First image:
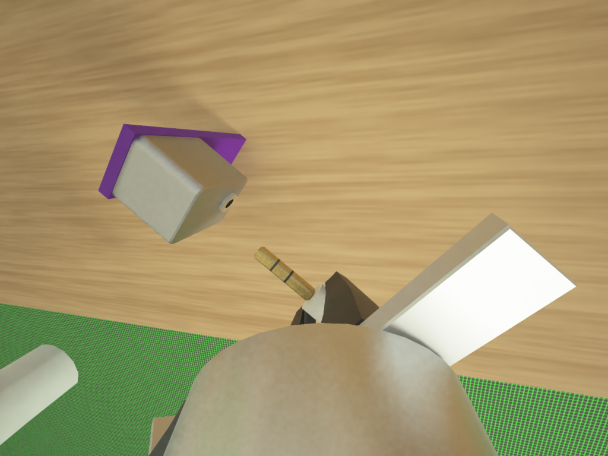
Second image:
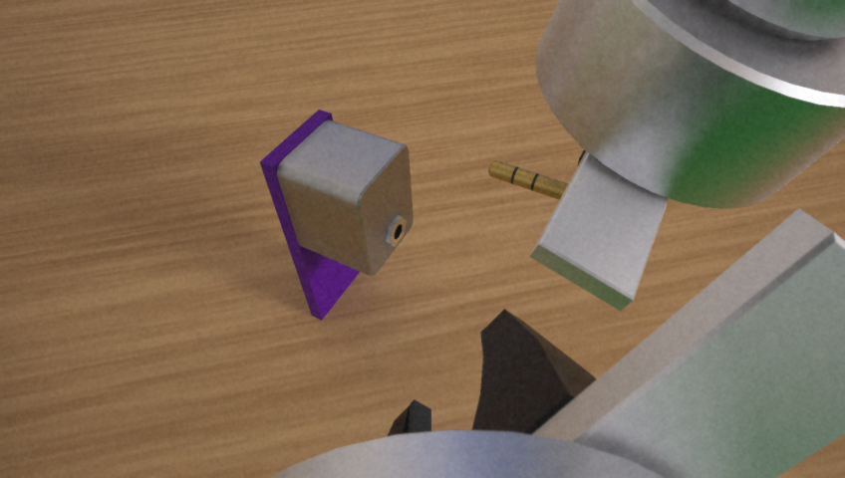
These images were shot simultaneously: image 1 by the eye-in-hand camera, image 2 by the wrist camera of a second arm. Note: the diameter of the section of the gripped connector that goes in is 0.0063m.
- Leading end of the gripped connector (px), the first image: (257, 250)
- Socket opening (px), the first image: (229, 203)
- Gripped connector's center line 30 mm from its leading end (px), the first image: (311, 295)
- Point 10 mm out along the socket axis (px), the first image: (242, 214)
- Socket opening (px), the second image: (398, 231)
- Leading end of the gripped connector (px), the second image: (490, 167)
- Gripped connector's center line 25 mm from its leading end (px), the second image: (557, 189)
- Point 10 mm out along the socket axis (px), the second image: (418, 239)
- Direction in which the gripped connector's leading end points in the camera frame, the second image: [-0.88, -0.35, 0.33]
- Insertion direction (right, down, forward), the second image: [-0.88, -0.34, 0.34]
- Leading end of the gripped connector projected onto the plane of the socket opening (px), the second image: (408, 141)
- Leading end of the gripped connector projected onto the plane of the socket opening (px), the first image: (196, 199)
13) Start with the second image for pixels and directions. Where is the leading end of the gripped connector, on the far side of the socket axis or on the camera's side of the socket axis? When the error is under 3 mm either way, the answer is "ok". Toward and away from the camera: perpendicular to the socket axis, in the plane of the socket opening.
Camera's side
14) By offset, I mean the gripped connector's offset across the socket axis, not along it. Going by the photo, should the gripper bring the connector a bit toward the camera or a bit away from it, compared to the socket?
A bit away from the camera, 20.1 mm.
